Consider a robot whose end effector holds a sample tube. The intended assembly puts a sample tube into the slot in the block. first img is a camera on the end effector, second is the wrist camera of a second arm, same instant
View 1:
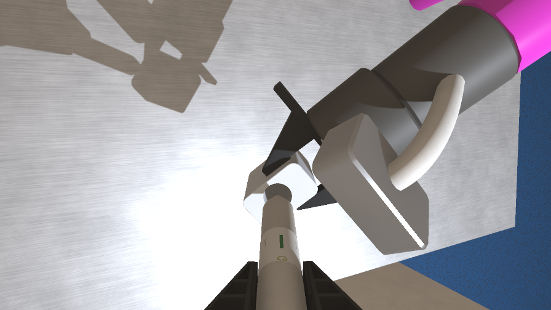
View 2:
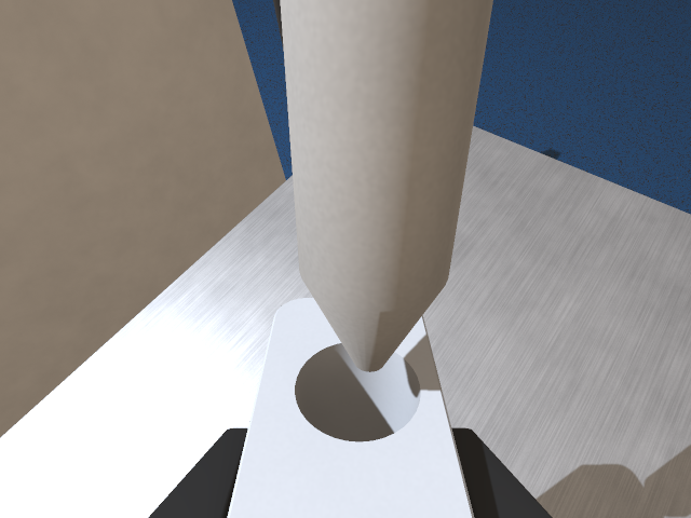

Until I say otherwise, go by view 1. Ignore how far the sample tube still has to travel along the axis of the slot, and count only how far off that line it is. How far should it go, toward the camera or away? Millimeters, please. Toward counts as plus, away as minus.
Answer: -2.2 mm
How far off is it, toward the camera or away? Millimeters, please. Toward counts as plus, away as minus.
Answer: +2.2 mm
